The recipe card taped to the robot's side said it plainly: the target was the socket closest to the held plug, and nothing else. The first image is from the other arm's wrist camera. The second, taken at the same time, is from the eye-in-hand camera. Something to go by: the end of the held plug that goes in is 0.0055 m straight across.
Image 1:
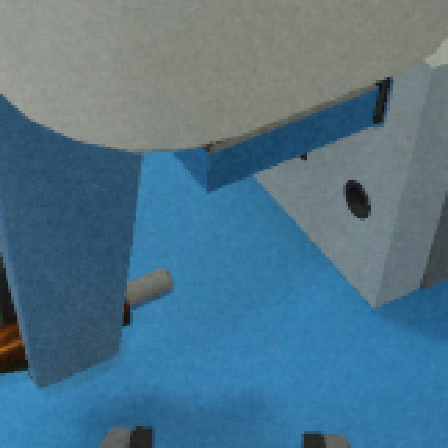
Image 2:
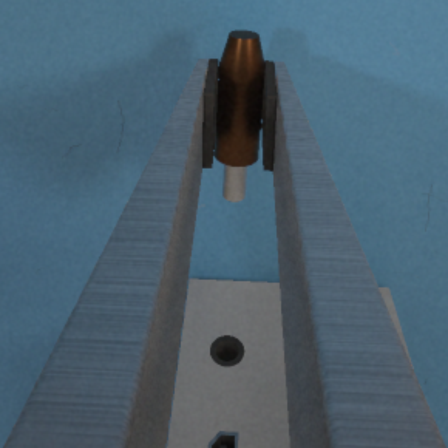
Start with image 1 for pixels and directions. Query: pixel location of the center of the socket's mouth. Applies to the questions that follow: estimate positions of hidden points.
(357, 199)
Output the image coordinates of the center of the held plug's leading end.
(169, 279)
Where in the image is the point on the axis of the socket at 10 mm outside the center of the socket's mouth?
(318, 215)
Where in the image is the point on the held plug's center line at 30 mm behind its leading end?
(29, 339)
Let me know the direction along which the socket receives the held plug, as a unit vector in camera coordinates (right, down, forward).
[0.85, -0.36, 0.38]
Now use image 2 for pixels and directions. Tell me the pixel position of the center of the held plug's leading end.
(233, 197)
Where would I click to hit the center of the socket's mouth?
(227, 350)
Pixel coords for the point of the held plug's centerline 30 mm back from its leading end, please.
(241, 77)
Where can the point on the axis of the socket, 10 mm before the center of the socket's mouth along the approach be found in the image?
(228, 320)
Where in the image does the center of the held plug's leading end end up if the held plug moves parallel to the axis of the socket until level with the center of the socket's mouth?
(228, 345)
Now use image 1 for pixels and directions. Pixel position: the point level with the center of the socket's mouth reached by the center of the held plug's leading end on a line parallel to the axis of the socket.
(355, 203)
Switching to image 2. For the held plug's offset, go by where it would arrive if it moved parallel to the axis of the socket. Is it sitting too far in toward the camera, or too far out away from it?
Too far out away from it
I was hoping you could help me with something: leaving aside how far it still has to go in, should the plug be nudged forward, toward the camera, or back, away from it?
forward
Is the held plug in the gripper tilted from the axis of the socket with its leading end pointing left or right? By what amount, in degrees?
Left, 2°
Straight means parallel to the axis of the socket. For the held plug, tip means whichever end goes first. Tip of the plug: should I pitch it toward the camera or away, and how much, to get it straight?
Away, 4°
